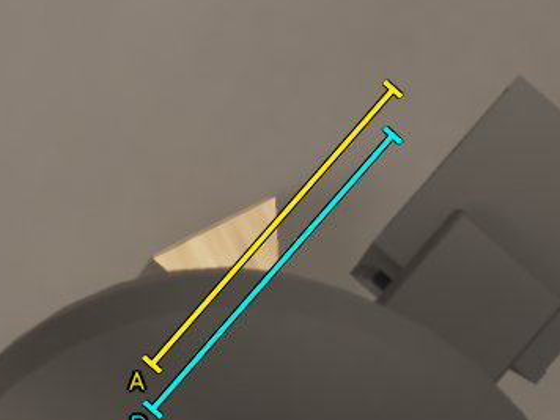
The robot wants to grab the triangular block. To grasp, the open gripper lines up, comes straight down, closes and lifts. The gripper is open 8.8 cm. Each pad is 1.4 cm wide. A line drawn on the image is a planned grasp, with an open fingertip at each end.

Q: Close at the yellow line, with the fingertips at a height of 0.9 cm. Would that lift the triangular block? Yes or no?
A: Yes
